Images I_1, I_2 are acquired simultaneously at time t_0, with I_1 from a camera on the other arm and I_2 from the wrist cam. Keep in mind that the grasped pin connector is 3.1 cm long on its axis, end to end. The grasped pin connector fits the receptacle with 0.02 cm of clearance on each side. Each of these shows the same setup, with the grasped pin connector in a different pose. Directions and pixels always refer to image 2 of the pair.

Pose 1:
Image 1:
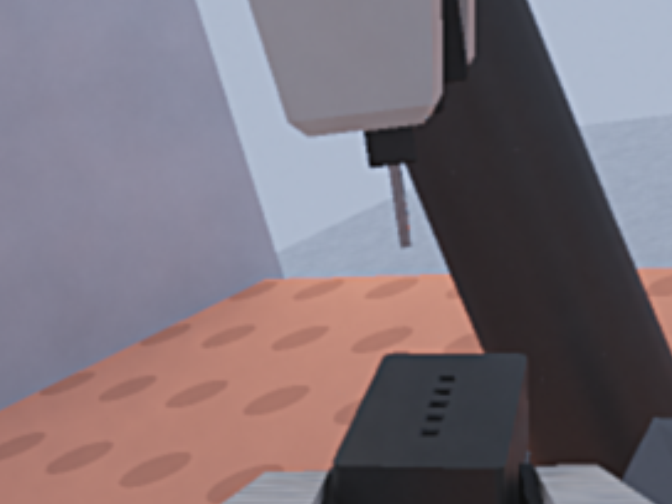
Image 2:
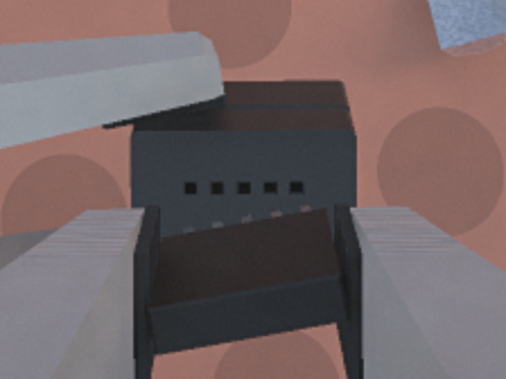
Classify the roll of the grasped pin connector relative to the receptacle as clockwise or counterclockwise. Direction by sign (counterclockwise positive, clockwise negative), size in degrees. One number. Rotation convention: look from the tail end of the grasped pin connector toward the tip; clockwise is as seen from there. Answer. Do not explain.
+10
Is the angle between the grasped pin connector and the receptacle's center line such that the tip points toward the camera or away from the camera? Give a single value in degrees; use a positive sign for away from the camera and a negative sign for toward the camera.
+6
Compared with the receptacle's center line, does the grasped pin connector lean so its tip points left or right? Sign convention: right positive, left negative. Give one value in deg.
0
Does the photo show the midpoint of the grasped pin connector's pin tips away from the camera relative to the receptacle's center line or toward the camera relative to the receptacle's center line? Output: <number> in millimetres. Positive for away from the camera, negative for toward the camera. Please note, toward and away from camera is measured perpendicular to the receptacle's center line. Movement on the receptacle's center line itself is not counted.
-3
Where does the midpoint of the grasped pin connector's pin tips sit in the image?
[247, 221]
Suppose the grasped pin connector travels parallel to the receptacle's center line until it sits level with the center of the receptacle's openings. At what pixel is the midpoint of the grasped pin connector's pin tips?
[248, 168]

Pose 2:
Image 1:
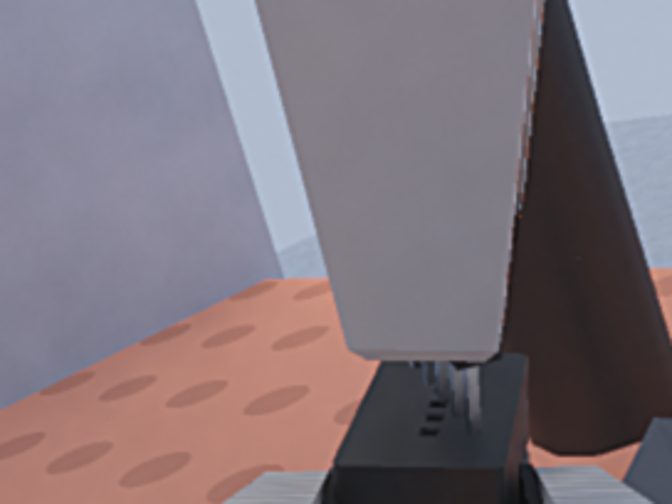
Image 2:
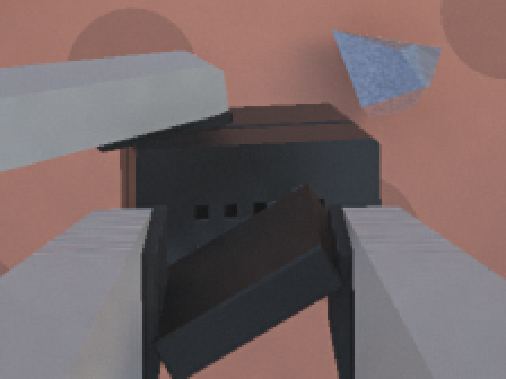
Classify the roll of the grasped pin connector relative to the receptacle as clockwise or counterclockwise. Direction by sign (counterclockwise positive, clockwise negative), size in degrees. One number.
+30
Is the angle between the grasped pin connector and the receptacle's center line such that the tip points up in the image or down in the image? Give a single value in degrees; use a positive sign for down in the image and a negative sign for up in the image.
0
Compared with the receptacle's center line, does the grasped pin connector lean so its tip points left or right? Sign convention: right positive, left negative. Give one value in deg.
+10
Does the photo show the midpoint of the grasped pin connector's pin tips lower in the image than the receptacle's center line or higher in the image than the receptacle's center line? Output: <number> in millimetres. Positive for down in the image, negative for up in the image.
+1
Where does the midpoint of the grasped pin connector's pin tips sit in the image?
[247, 221]
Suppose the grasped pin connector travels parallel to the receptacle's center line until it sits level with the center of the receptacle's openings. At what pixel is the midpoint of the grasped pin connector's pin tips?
[245, 217]

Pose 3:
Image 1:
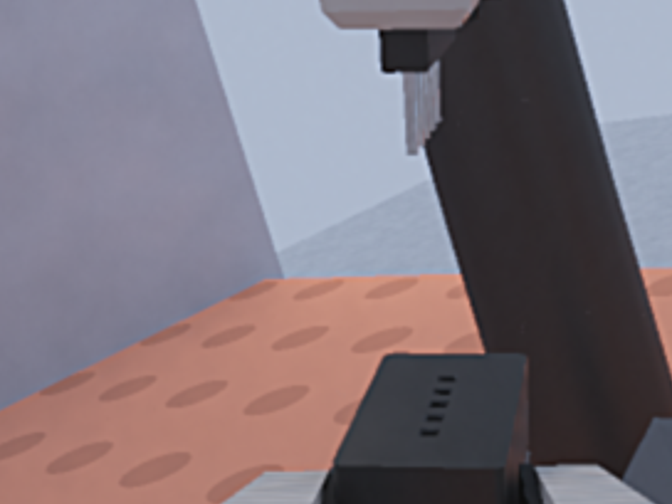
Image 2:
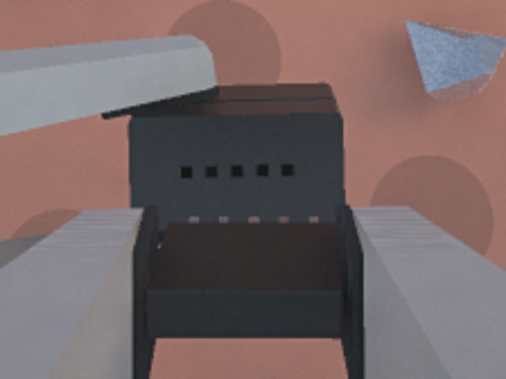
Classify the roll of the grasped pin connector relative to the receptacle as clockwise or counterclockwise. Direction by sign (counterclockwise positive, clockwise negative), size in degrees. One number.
-1
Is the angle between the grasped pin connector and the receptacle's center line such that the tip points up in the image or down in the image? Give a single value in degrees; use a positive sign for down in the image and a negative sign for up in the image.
0
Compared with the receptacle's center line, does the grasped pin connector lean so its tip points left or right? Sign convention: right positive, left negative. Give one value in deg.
+2
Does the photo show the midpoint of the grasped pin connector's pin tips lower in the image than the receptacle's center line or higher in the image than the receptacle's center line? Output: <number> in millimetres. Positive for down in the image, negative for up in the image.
-1
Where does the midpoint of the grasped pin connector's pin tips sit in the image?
[253, 221]
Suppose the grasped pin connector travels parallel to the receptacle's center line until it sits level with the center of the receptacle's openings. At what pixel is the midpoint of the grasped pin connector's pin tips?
[252, 166]

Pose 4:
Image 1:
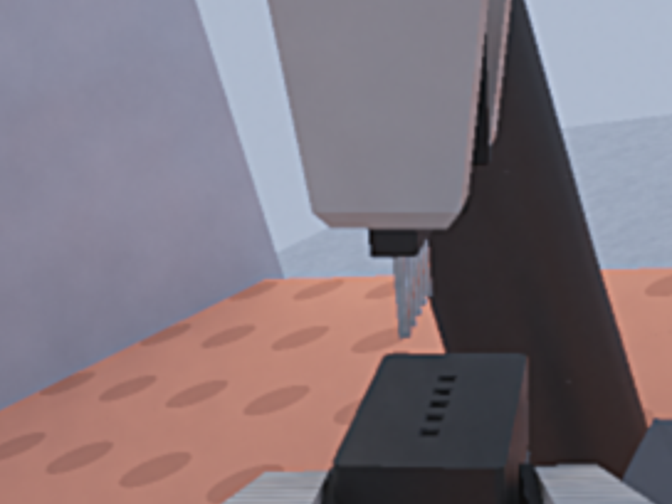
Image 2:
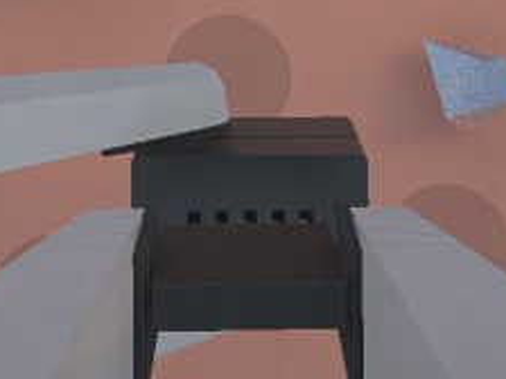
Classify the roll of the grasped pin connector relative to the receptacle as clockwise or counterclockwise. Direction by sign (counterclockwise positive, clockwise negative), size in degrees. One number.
0
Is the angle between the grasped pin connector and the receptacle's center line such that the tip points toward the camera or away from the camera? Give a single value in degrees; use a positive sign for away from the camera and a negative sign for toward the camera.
+3
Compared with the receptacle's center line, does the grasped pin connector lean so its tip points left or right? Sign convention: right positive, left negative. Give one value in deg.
-1
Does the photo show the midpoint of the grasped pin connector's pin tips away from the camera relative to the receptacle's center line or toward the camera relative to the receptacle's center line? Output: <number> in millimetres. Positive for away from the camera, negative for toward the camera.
-2
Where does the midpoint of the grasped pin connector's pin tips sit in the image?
[243, 225]
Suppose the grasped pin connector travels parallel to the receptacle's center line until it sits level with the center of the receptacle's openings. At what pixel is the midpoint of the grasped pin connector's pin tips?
[243, 203]

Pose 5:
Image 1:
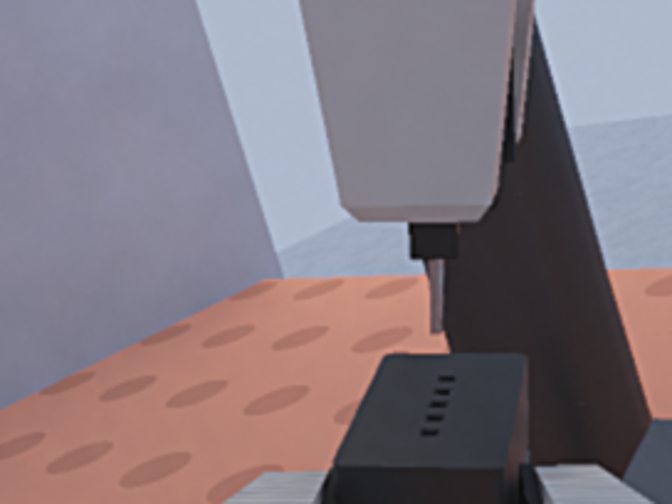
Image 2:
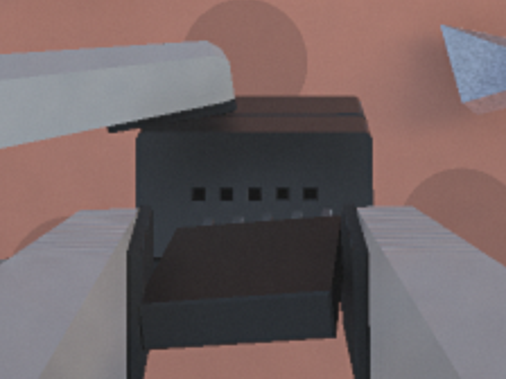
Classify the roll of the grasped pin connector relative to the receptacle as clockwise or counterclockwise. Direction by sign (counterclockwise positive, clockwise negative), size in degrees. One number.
+6
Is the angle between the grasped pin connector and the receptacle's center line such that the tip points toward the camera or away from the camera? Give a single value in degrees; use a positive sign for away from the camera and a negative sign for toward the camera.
-2
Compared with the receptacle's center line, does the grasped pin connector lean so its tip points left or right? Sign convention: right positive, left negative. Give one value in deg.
+5
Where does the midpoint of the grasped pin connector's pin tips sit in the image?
[268, 217]
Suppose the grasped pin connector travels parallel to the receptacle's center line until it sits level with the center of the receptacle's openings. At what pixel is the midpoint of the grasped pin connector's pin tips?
[268, 194]
